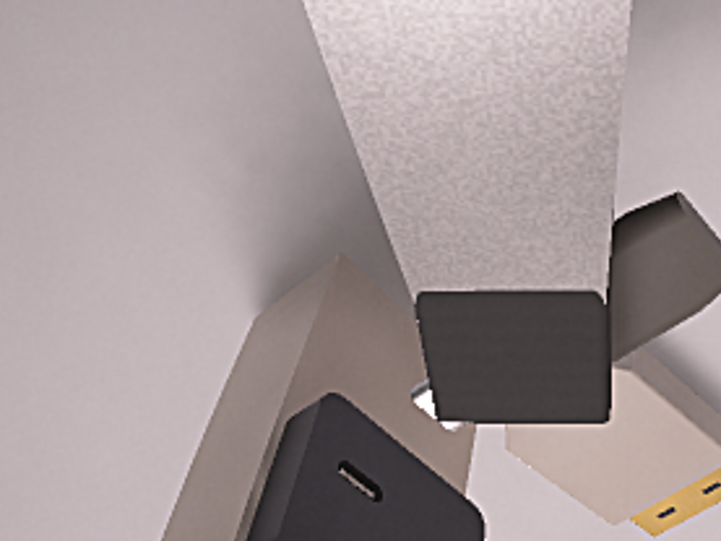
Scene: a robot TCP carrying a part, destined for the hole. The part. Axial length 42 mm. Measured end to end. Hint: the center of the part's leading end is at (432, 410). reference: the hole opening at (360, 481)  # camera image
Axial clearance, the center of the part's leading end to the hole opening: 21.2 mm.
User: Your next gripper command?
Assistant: Tilt the part's back end 2.7 degrees down in the image and 2.6 degrees toward the camera, pivoting on its tip. Shift the part 3.5 mm down in the image and 6.1 mm away from the camera. Then slide it straight in.
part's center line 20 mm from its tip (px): (554, 331)
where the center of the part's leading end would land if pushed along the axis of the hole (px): (324, 473)
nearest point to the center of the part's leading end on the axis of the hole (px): (468, 421)
